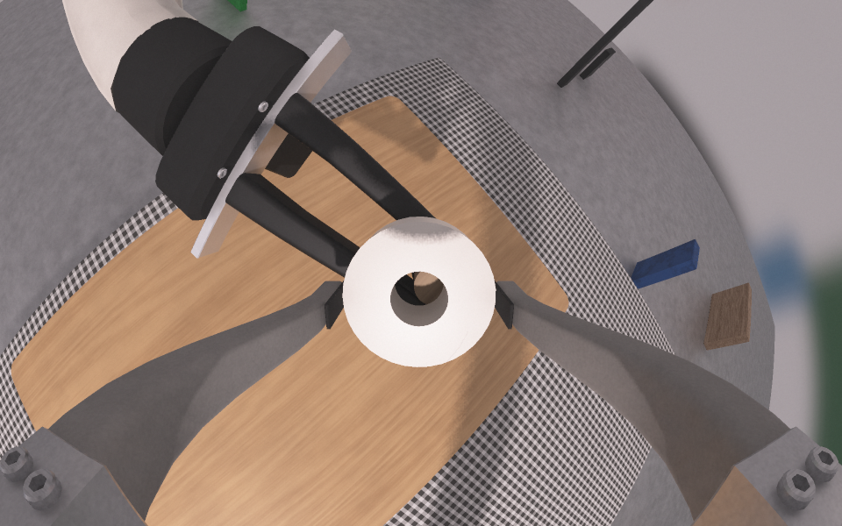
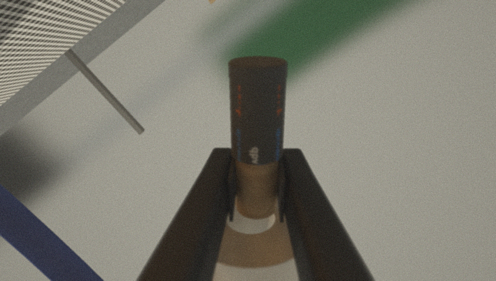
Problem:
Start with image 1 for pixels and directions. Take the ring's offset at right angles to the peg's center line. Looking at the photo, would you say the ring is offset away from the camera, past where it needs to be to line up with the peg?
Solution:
No

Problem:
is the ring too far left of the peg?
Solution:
yes

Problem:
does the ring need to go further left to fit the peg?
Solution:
no
